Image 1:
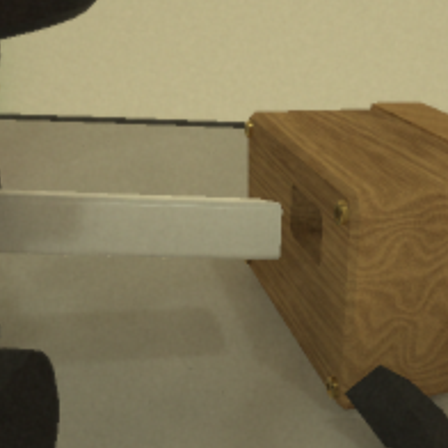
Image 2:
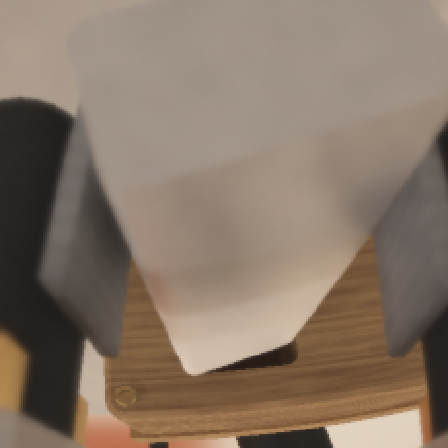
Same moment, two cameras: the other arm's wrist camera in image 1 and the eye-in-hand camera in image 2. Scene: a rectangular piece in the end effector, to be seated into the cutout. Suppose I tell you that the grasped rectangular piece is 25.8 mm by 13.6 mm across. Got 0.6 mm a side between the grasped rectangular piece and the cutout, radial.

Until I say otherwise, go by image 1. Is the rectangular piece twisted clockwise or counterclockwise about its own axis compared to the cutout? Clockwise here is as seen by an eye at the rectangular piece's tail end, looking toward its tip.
counterclockwise

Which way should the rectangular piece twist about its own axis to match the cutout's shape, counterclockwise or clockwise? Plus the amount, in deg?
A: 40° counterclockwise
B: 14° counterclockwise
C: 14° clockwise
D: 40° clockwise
C

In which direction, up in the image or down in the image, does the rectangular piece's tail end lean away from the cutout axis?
up

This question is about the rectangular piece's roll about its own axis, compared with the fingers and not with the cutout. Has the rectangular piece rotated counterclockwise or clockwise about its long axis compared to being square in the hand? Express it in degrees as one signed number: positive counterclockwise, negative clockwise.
20
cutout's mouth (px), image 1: x=305, y=223
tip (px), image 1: x=266, y=227
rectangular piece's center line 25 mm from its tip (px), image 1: x=169, y=225
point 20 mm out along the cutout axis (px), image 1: x=229, y=228
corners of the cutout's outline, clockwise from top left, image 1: x=291, y=182, x=322, y=212, x=320, y=269, x=290, y=233
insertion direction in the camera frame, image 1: [0.94, -0.04, 0.33]
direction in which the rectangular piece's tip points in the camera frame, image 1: [0.94, 0.04, 0.34]
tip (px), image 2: x=232, y=331
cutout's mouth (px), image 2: x=240, y=340
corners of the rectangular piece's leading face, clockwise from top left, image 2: x=168, y=321, x=275, y=286, x=296, y=340, x=187, y=377
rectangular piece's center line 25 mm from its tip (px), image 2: x=236, y=308
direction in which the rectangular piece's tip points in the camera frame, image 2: [-0.06, 0.55, 0.84]
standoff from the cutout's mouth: 11 mm
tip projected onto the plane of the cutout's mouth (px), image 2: x=232, y=343
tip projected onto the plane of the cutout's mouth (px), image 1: x=307, y=224

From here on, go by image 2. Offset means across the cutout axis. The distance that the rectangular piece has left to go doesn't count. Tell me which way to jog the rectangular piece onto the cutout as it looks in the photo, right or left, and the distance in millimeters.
Right, 2 millimeters

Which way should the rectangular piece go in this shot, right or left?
It should go right.
